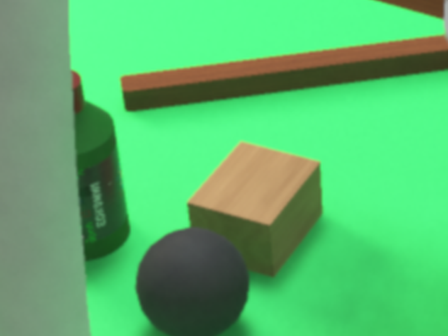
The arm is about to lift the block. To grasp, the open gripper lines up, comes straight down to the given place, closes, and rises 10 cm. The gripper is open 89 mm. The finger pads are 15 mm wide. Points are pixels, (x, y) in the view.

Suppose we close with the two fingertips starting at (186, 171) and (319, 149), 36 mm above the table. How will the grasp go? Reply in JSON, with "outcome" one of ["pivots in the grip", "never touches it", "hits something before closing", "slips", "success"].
{"outcome": "slips"}
